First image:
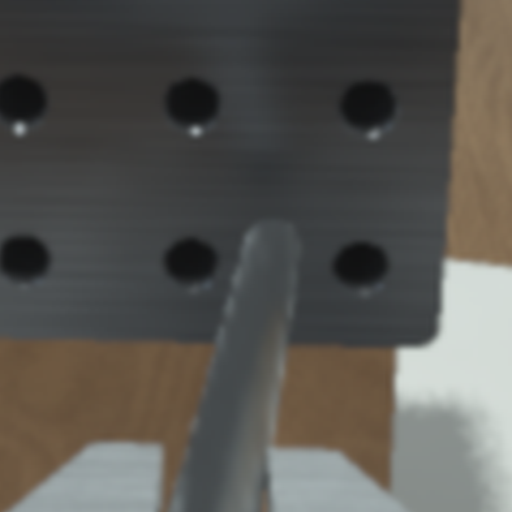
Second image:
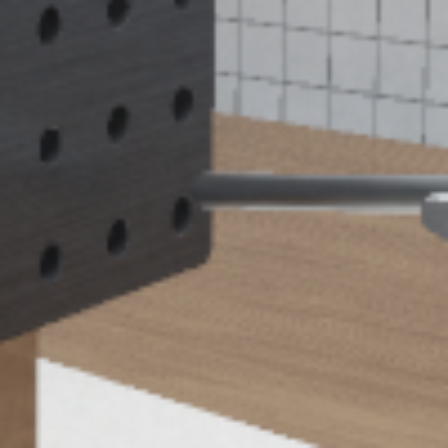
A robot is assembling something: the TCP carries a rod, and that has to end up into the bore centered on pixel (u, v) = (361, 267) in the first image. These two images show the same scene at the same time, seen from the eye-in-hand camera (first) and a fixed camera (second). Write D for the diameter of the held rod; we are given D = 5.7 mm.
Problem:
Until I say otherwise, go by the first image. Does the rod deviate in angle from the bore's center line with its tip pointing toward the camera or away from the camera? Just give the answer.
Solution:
away
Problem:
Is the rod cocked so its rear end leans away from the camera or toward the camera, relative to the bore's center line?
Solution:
toward
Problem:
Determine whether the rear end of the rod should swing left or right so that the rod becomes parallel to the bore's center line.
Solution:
right
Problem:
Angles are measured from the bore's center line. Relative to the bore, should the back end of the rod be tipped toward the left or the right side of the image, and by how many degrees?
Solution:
Toward the right side, 5 degrees
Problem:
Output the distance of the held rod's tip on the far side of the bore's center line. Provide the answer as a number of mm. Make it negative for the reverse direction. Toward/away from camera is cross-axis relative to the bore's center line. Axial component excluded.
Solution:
-9.1
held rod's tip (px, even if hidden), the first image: (274, 239)
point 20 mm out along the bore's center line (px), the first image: (383, 363)
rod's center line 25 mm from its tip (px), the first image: (255, 329)
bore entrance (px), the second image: (183, 215)
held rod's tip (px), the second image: (194, 190)
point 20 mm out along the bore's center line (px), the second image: (288, 231)
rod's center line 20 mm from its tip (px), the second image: (294, 192)
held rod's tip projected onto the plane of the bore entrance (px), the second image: (149, 184)
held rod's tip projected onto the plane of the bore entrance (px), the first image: (271, 204)
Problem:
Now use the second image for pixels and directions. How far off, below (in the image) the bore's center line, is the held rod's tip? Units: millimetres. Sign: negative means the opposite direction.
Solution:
-4.3
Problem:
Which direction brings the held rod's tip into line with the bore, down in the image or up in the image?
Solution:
down
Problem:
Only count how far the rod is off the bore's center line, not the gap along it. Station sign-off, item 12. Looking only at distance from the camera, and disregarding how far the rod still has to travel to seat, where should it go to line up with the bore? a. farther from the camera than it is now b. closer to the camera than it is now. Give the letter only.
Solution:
a
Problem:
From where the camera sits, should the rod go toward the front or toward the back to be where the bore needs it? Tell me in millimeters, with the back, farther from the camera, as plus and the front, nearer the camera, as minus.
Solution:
+11.6 mm
